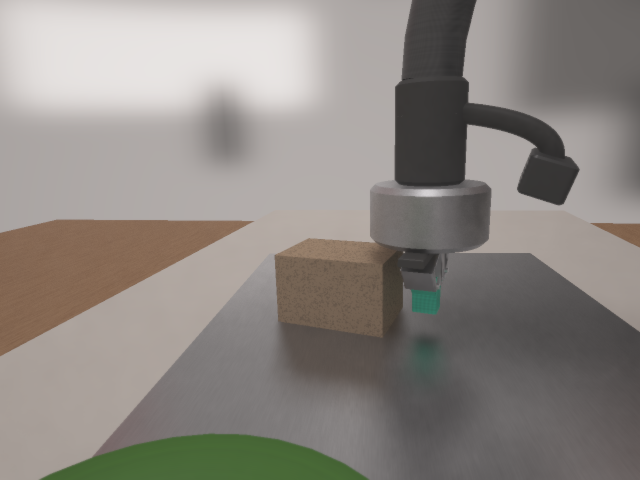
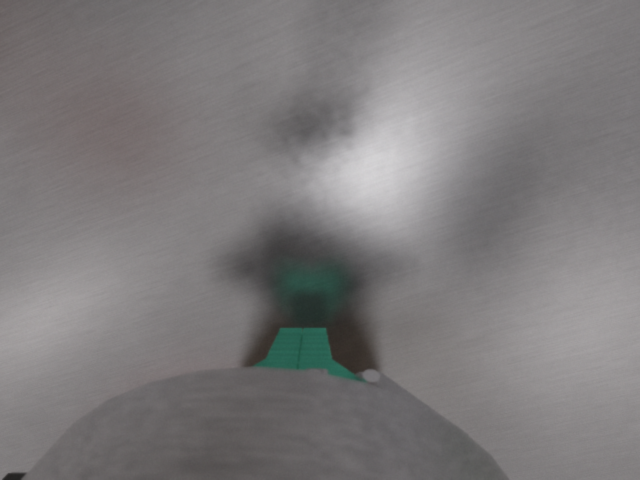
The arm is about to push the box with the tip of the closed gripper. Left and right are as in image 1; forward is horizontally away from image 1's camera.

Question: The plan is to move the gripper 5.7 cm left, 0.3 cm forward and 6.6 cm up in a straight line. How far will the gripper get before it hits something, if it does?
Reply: About 2.2 cm
